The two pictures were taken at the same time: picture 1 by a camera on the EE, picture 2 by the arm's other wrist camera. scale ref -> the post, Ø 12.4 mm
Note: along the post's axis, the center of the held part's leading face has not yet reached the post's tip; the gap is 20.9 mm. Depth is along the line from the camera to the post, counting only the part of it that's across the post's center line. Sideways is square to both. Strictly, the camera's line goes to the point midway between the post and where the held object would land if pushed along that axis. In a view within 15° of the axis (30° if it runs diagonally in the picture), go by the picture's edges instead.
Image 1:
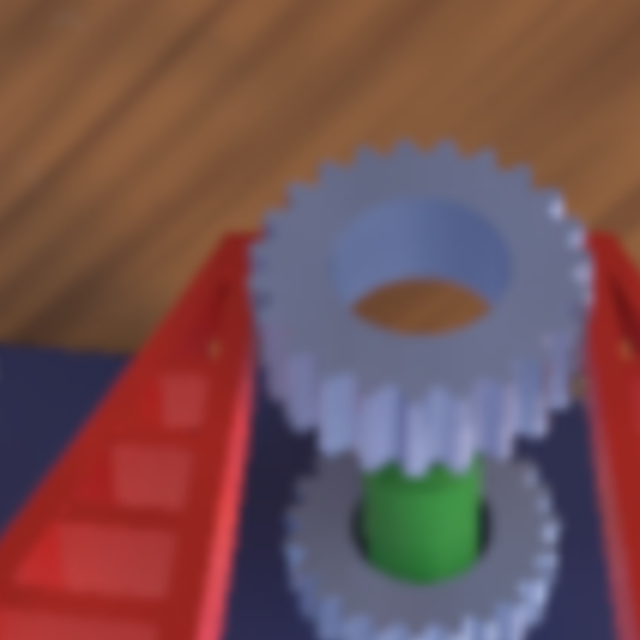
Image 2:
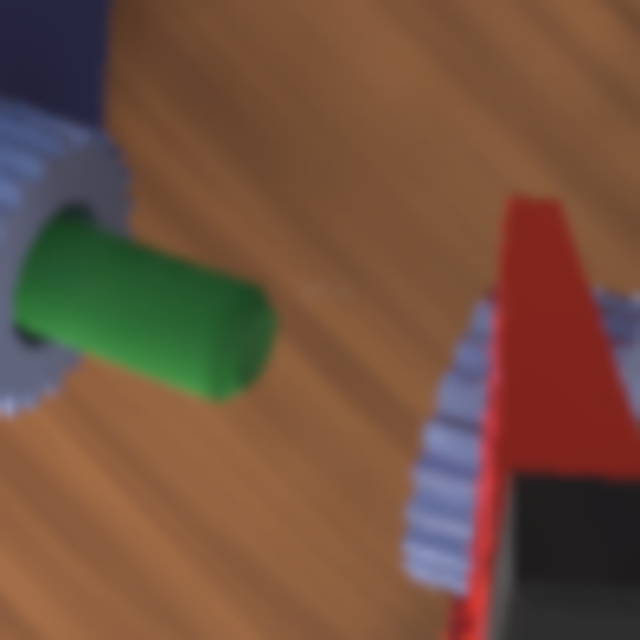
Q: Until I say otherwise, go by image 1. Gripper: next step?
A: It's lined up and straight, so guide it straight on.
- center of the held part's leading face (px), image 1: (420, 342)
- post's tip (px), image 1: (421, 437)
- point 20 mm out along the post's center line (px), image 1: (420, 338)
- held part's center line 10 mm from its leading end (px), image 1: (420, 284)
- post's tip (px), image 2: (258, 349)
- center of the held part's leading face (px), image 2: (468, 423)
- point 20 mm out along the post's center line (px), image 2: (462, 414)
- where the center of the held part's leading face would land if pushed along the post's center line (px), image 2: (253, 355)
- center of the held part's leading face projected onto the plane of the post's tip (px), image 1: (421, 445)
